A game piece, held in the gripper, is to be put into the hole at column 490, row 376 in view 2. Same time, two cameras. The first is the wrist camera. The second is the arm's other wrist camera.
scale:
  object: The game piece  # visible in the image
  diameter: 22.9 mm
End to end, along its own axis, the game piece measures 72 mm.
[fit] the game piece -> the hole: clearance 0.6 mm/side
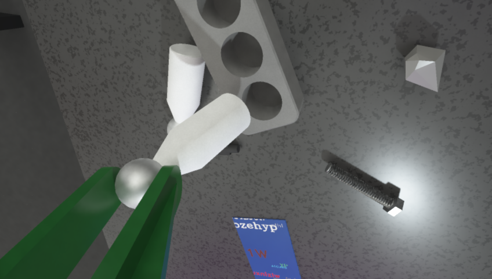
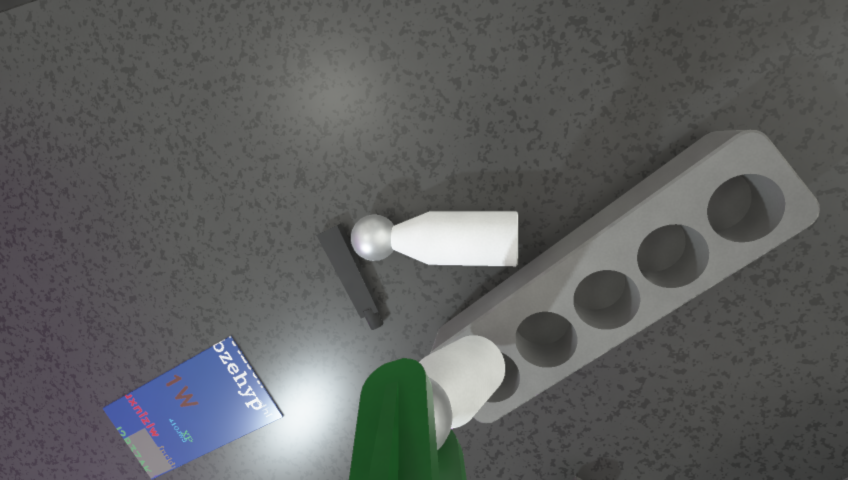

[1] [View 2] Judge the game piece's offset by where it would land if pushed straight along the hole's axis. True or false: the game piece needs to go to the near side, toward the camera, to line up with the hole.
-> False
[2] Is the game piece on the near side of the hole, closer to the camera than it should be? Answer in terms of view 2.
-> Yes
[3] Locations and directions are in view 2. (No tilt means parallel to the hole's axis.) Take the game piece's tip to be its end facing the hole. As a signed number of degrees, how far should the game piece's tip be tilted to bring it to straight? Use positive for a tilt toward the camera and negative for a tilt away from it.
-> +15°
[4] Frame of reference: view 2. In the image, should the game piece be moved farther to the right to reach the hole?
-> Yes
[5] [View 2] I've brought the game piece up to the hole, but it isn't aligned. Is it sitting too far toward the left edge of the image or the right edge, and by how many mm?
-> The left edge, 6.1 mm
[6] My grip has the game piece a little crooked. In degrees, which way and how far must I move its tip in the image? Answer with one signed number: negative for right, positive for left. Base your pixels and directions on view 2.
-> 13°
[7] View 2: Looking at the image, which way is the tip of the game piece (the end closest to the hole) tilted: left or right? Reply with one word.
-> right
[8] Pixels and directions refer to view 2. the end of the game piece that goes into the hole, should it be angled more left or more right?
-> left
